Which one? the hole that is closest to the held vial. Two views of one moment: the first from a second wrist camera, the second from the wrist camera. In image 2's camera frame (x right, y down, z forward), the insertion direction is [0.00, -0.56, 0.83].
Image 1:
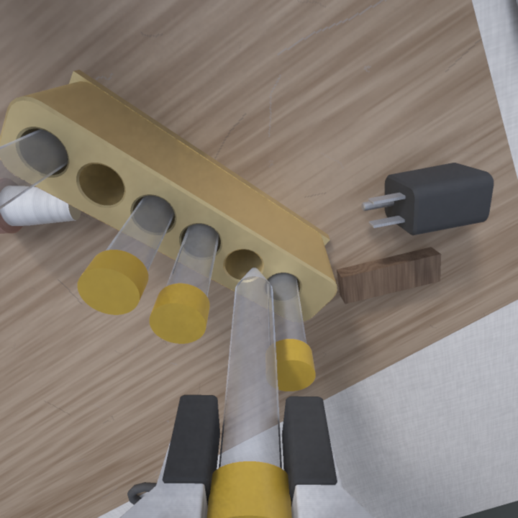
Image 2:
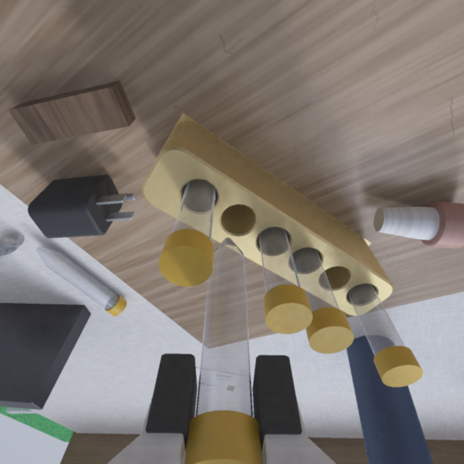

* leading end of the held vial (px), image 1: (254, 271)
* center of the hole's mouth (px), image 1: (243, 266)
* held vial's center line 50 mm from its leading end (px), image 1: (252, 370)
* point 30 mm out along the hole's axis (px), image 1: (240, 311)
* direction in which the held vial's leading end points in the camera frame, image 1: [0.00, -0.56, 0.83]
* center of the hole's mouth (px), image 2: (238, 220)
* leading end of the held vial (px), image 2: (227, 240)
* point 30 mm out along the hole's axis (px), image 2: (239, 259)
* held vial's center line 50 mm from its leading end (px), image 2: (226, 329)
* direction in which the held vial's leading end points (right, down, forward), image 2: [0.00, -0.56, 0.83]
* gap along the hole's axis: 10 mm
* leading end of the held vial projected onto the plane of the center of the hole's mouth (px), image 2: (228, 228)
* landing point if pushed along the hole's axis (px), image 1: (254, 257)
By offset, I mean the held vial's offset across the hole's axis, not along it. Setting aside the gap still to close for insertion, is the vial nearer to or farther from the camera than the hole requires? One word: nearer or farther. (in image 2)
farther
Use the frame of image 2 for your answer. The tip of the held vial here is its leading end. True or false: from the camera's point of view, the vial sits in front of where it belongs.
False
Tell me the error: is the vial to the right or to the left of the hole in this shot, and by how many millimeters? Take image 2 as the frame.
To the left, 5 millimeters
